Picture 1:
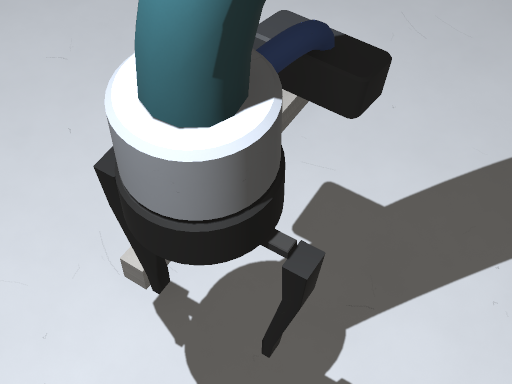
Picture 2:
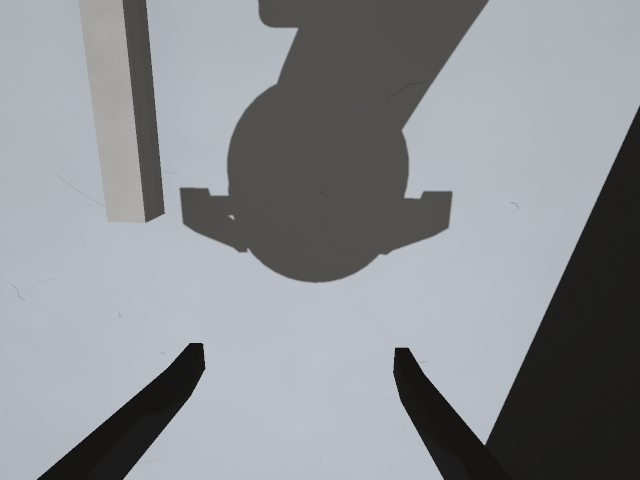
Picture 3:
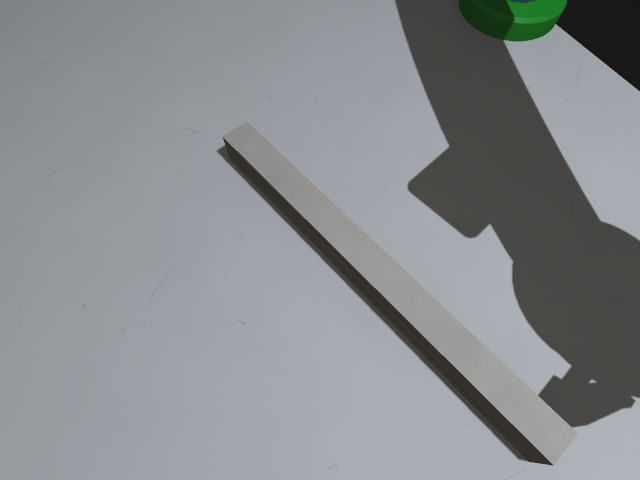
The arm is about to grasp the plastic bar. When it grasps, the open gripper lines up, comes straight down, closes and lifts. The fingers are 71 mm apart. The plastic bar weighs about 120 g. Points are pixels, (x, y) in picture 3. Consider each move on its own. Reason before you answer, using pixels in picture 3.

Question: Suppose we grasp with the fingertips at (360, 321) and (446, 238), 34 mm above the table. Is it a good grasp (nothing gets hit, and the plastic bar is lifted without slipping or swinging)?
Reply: Way in: clear.
Between the pads: nothing. They close 10 mm short of it.
Answer: No

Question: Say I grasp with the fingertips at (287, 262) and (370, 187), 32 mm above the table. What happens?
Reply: Way in: clear.
Between the pads: nothing. They close 7 mm short of it.
Answer: The fingers miss it, and close on air.

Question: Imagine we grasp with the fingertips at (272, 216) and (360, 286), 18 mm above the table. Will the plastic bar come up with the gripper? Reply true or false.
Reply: Way in: a finger hits the plastic bar at (367, 275).
Answer: false
